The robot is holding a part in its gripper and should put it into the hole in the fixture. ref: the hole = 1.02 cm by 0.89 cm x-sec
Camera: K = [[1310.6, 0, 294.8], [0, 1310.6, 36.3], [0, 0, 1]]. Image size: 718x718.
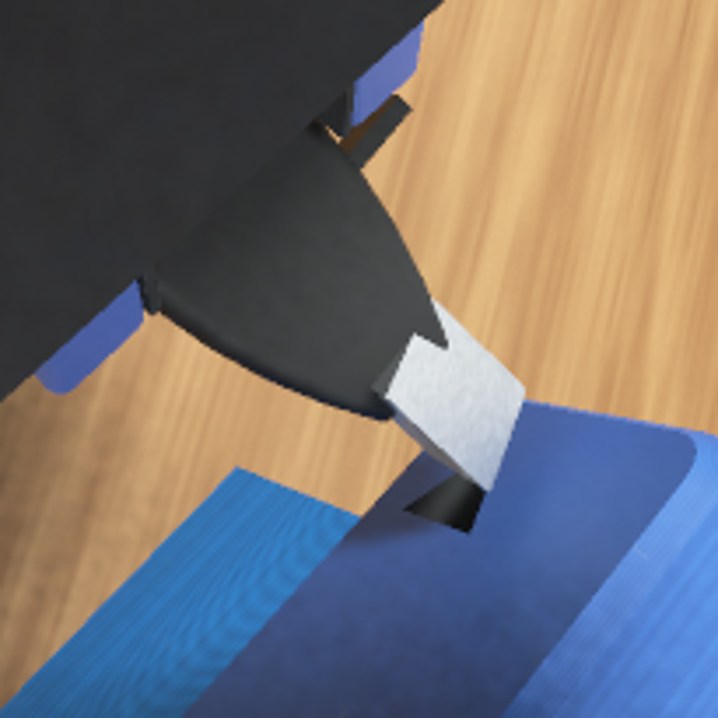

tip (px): (484, 447)
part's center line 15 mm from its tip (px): (347, 318)

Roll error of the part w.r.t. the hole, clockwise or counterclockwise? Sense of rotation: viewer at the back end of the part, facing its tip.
clockwise

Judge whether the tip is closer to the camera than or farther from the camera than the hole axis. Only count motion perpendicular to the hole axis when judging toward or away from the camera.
closer
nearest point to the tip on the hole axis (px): (437, 465)

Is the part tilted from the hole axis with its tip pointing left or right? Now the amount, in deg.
8° right
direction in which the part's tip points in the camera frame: [0.70, 0.69, 0.20]
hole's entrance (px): (459, 493)
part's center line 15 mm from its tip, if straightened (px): (367, 295)
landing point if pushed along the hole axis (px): (506, 476)
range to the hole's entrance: 10.8 cm
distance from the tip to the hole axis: 0.0045 m
